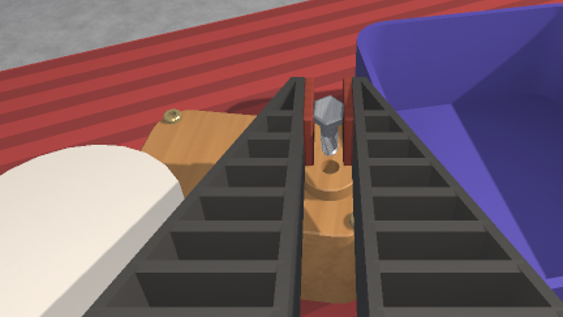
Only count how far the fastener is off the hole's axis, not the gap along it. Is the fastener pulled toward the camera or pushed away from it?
pushed
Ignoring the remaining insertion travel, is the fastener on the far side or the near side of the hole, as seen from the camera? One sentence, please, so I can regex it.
It is on the far side.
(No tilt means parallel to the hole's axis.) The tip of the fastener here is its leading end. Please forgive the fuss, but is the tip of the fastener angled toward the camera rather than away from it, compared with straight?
No
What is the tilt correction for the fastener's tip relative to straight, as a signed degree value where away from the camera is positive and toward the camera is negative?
-19.8°
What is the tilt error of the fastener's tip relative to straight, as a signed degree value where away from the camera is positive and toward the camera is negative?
+19.8°
